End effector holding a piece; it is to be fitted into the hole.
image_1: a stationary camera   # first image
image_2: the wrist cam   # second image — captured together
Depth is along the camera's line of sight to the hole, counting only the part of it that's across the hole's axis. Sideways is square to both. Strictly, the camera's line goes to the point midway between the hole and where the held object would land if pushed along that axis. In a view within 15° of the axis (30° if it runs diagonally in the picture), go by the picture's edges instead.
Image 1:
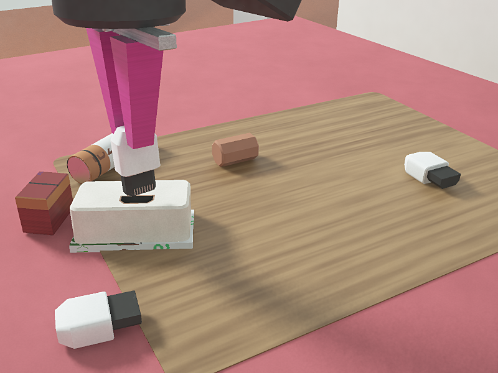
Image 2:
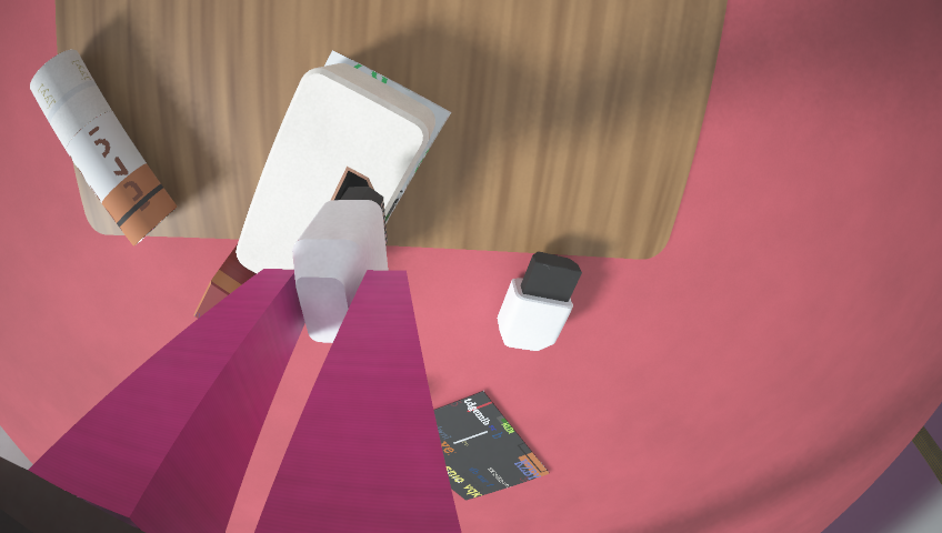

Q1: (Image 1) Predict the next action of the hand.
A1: Tilt the piece's back end 3 degrees right, pivoting on its tip. Turn it 31 degrees clockwise, as seen from its back end. Move the piece 2.7 mm left and 6.9 mm away from the camera. Then guide it straight in.
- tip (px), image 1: (141, 190)
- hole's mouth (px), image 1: (136, 199)
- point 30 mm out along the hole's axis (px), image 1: (132, 149)
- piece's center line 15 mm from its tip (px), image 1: (137, 165)
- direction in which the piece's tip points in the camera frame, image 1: [0.03, 0.89, 0.45]
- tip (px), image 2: (369, 219)
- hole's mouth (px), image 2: (349, 206)
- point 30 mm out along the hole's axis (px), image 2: (312, 260)
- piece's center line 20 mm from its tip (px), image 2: (348, 262)
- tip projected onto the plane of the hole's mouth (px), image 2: (376, 206)
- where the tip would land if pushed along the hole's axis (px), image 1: (142, 204)
